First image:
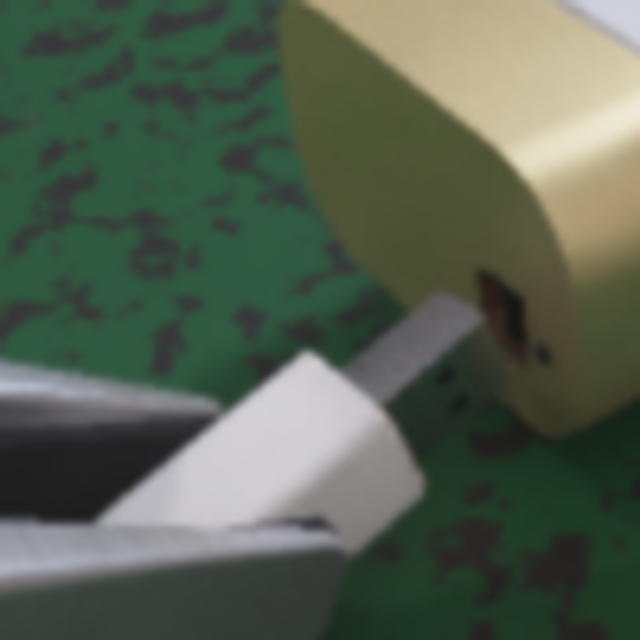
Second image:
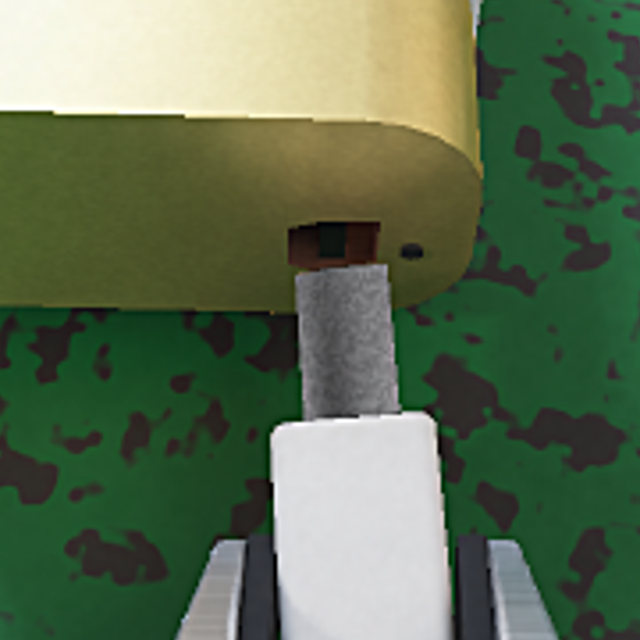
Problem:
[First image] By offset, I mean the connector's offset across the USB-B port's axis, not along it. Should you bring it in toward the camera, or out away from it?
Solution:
Out away from it

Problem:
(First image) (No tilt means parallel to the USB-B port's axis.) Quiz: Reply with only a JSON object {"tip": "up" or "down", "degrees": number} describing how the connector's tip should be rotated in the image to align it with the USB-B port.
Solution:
{"tip": "down", "degrees": 14}

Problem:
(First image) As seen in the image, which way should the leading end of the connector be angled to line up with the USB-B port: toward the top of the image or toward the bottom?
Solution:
bottom

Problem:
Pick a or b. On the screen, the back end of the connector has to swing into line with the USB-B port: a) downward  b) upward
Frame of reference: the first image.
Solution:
b

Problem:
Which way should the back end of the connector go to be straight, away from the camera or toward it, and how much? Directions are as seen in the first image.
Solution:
Toward the camera, 6 degrees.
